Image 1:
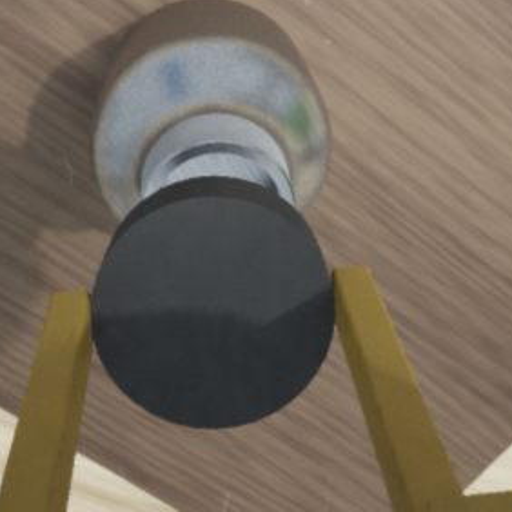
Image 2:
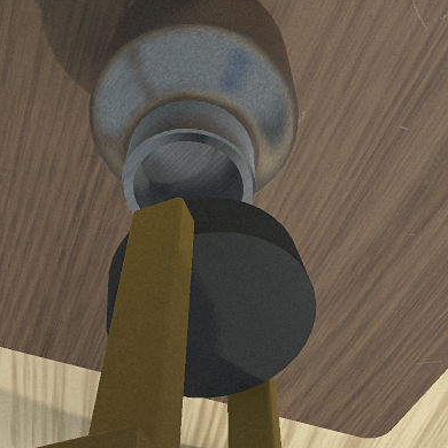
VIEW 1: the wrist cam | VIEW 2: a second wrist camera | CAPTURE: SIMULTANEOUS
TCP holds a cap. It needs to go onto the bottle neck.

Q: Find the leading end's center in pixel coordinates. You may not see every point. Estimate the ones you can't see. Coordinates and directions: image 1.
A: (214, 283)
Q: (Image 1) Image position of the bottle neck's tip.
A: (218, 212)
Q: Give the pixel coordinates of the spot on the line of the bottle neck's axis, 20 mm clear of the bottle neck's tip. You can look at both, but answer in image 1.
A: (222, 255)
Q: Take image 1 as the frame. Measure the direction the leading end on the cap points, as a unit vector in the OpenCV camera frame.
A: [-0.03, -0.14, 0.99]
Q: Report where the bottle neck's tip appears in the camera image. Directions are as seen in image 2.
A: (188, 189)
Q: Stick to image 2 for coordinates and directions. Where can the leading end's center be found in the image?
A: (205, 281)
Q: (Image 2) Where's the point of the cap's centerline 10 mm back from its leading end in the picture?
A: (211, 310)
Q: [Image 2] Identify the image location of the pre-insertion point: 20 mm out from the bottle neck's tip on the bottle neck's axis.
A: (184, 233)
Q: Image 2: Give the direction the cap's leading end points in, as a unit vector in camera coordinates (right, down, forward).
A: [-0.13, -0.50, 0.86]
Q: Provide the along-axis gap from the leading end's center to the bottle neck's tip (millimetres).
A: 43.0
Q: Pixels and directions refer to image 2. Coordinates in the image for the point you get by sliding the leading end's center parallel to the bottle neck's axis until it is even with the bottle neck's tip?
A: (209, 175)
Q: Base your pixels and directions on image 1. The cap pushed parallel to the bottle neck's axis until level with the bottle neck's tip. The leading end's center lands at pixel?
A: (206, 185)
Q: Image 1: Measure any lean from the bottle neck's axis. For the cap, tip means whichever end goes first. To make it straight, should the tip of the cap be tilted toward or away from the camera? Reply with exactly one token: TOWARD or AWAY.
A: TOWARD
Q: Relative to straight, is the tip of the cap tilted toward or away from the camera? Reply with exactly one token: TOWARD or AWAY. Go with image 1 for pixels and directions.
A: AWAY
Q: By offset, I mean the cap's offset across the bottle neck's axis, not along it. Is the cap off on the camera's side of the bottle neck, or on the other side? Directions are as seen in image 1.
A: the camera's side
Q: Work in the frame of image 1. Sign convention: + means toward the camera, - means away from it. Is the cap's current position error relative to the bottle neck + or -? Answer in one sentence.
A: The error is +.
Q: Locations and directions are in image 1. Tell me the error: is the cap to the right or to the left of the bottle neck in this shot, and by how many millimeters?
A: To the left, 2.2 millimeters
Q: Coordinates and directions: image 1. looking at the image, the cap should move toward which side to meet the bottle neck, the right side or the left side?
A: the right side
